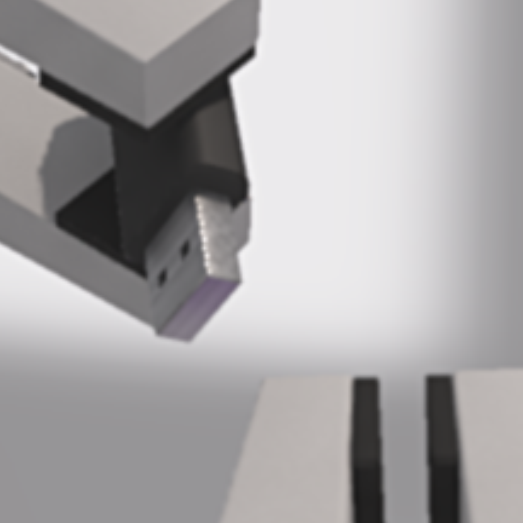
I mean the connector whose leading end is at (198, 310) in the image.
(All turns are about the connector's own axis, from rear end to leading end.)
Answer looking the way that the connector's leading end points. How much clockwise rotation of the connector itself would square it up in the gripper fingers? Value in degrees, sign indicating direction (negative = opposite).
+28

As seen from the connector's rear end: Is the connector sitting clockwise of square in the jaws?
No

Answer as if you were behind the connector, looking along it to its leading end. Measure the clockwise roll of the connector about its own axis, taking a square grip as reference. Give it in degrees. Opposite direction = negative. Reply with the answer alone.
-28
